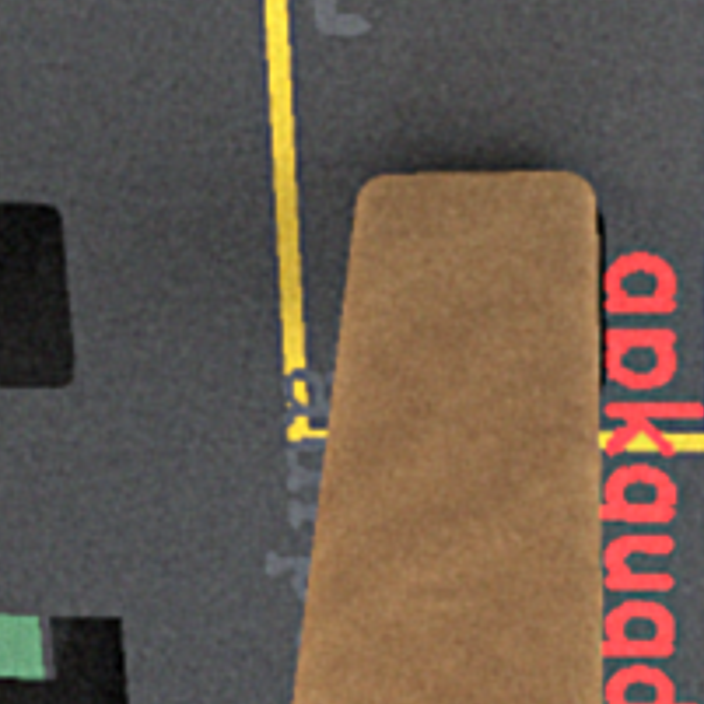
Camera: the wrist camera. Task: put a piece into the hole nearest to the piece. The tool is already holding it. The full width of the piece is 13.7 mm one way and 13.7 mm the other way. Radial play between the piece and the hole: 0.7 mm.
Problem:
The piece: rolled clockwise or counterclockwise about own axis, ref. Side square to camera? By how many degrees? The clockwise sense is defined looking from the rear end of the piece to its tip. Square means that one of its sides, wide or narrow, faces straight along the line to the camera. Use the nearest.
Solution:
Counterclockwise, 4.5°
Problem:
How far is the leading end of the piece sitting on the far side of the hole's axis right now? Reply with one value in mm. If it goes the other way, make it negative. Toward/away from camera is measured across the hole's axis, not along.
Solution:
-3.8
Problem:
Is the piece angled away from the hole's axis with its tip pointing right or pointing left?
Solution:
Left
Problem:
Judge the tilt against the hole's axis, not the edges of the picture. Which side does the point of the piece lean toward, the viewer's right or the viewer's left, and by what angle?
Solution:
The viewer's left, 2.3°
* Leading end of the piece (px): [479, 275]
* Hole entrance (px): [480, 301]
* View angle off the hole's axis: 29.5°
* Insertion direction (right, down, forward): [0.00, -0.44, 0.90]
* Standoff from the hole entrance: 3.8 mm
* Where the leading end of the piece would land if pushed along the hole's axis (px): [483, 244]
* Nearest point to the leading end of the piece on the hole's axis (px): [476, 332]
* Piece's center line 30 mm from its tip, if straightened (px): [438, 564]
